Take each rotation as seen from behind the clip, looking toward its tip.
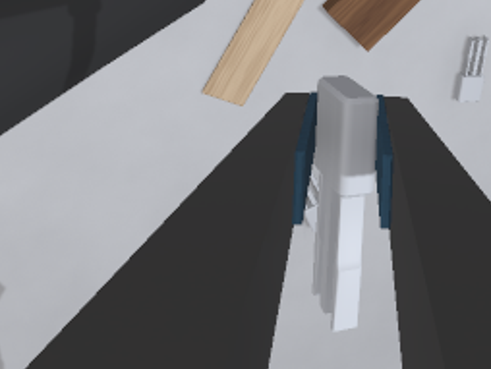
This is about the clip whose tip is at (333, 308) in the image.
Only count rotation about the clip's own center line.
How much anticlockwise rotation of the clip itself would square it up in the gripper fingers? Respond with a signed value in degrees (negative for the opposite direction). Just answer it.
-22

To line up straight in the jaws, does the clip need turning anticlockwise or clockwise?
clockwise
